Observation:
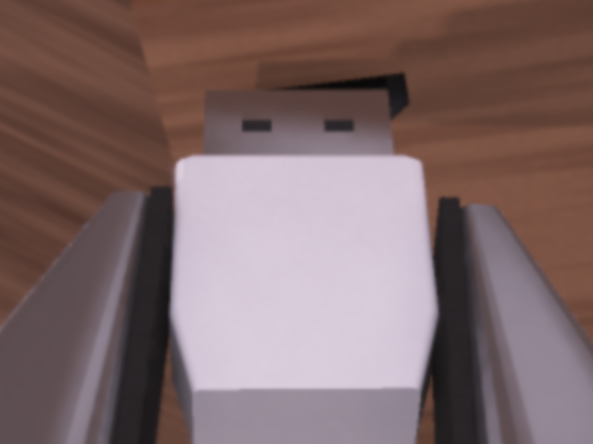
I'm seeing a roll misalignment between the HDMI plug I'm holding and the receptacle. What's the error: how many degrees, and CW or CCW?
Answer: 10.9° CW
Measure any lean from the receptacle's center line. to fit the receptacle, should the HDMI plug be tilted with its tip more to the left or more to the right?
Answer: right
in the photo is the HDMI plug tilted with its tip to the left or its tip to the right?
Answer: left
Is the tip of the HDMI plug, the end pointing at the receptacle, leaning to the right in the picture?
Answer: No
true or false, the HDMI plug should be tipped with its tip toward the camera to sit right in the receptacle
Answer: false
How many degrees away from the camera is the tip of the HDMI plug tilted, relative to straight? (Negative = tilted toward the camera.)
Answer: -3.9°
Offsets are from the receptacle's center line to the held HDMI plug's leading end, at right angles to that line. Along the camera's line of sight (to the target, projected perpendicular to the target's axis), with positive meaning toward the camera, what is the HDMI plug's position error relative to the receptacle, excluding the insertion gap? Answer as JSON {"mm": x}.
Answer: {"mm": 2.1}
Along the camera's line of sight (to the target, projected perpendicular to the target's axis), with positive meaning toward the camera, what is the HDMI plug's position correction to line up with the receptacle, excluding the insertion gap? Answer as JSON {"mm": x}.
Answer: {"mm": -2.1}
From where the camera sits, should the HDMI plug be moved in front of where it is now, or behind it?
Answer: behind
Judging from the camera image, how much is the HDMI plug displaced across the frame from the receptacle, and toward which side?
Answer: 1.7 mm toward the left
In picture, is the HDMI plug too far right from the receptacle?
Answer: No
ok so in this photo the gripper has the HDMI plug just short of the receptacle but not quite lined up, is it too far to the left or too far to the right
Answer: too far to the left
